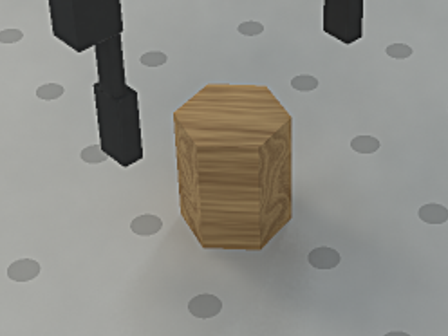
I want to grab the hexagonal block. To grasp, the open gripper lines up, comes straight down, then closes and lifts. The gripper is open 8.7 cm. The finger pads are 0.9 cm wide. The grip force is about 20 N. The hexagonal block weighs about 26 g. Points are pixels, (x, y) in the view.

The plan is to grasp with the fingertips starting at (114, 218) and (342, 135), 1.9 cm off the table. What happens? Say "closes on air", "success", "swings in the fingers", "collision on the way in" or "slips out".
success
